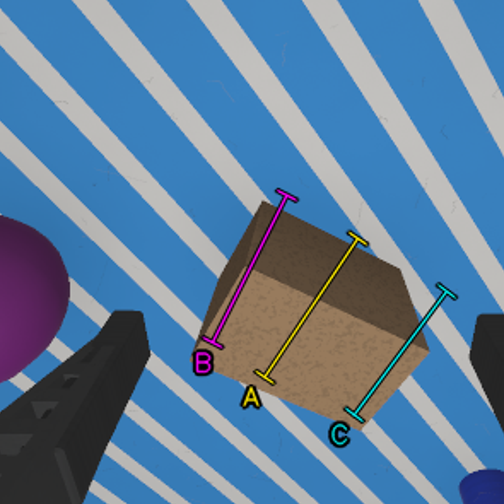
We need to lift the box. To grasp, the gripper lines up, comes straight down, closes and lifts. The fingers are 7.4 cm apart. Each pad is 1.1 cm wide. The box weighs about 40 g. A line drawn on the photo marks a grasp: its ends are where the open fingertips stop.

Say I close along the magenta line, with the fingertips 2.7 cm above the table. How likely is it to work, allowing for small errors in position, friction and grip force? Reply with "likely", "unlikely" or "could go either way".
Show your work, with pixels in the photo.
Open fingertips: [212, 342] and [286, 195]
Way in: clear.
The fingers overlap it by 2.3 cm from their tips.
Width at the pads: 4.5 cm
Once gripped, the pads press on it head-on.
Weight: about 40 g
Center of mass: [308, 309], 3.0 cm horizontally from the middle of where it's gripped
The pads can hold that.
Answer: likely
